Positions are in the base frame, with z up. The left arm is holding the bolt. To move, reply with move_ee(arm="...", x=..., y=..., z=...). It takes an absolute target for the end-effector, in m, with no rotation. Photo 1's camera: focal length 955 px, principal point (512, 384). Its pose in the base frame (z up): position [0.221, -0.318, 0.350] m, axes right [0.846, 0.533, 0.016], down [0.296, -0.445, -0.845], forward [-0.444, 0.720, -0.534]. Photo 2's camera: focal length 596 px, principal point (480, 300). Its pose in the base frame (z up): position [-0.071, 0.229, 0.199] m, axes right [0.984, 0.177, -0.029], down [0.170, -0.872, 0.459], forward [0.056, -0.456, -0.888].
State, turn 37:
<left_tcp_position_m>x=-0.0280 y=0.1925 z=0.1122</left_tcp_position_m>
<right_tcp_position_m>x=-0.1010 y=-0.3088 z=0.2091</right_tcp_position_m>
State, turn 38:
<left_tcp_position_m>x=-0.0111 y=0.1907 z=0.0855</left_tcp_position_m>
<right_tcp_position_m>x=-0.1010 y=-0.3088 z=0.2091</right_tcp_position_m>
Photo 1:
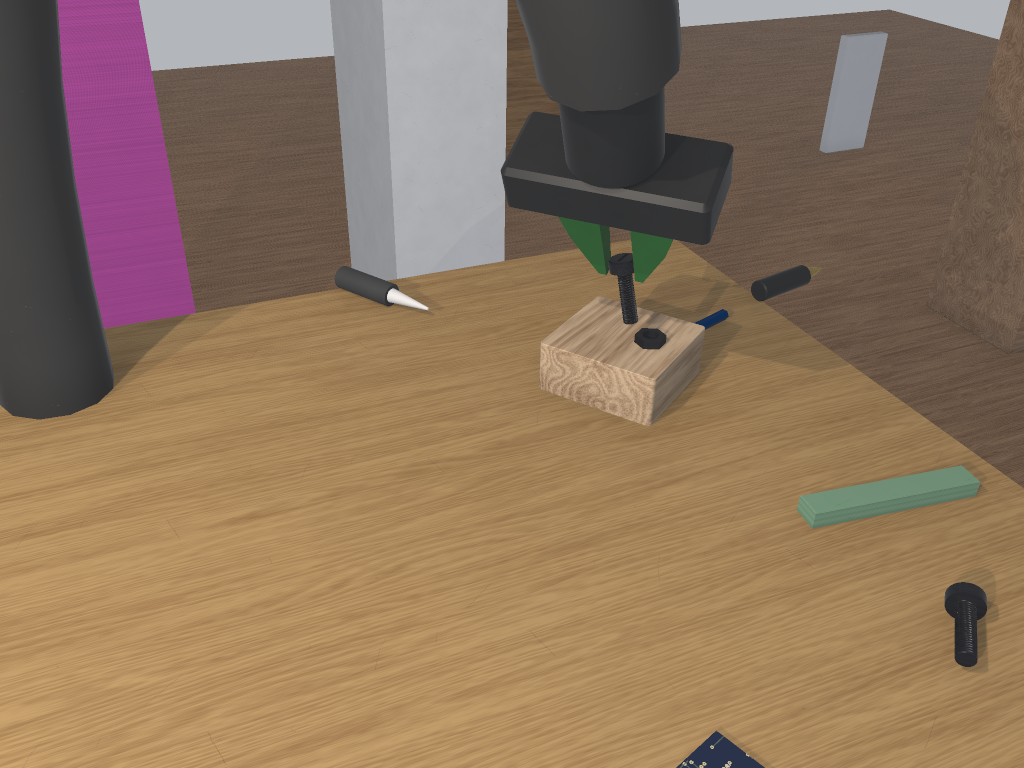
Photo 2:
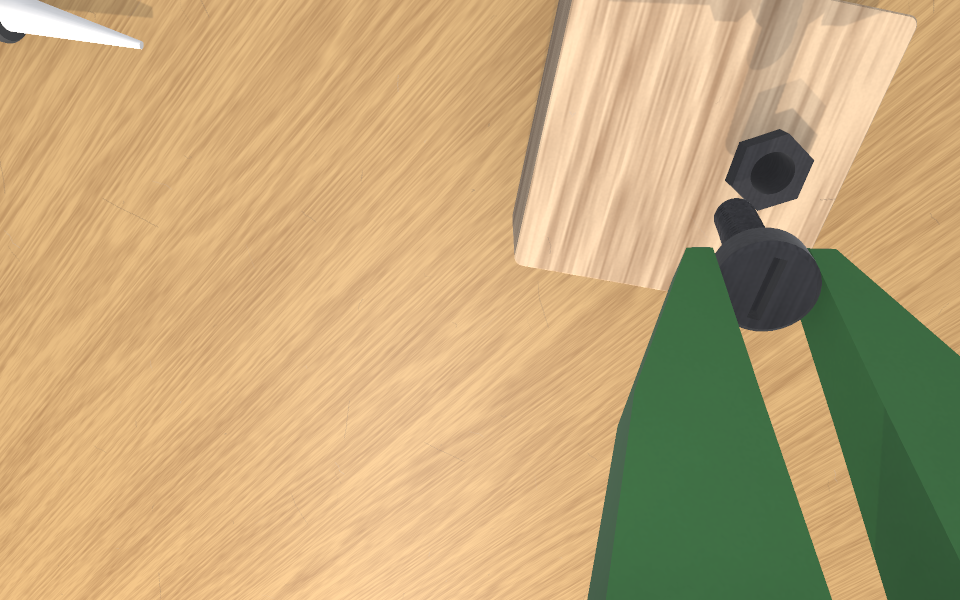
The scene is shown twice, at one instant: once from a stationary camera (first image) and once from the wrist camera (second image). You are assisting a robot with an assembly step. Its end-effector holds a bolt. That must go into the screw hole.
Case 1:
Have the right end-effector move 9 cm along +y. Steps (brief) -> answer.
Now at x=-0.1010 y=-0.3088 z=0.2091
Move by x=0.0000 y=0.0900 z=0.0000
x: -0.1010 + 0.0000 = -0.1010
y: -0.3088 + 0.0900 = -0.2188
z: 0.2091 + 0.0000 = 0.2091
Final answer: move_ee(arm="right", x=-0.1010, y=-0.2188, z=0.2091)
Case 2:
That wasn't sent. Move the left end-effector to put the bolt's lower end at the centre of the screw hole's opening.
move_ee(arm="left", x=-0.0004, y=0.2007, z=0.0742)
